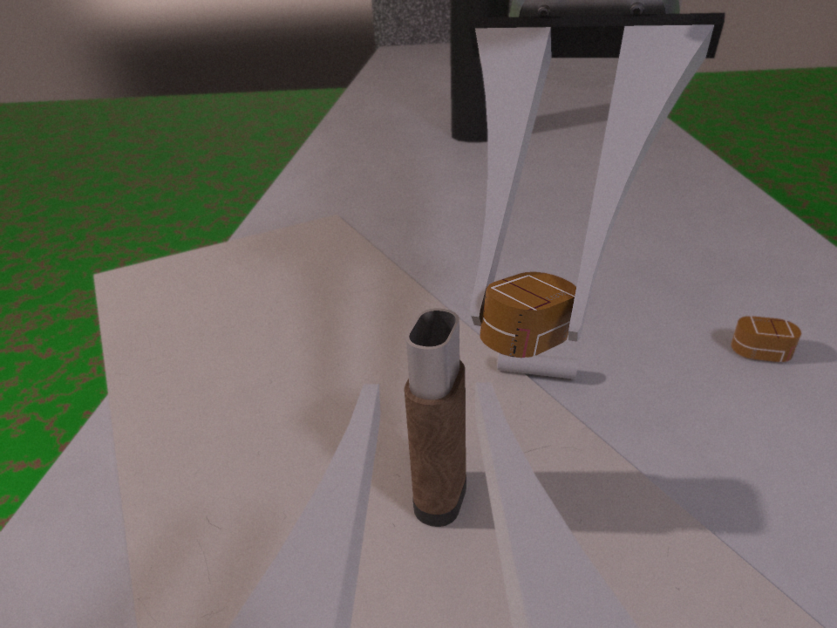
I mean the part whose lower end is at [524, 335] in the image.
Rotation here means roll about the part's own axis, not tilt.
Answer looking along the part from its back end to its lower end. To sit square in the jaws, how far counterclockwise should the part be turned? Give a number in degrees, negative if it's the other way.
+28.1

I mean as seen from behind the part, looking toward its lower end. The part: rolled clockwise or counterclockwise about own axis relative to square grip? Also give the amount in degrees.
Clockwise, 28.1°

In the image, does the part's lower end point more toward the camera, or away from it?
Away

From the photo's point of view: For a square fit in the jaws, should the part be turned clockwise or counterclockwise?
Counterclockwise
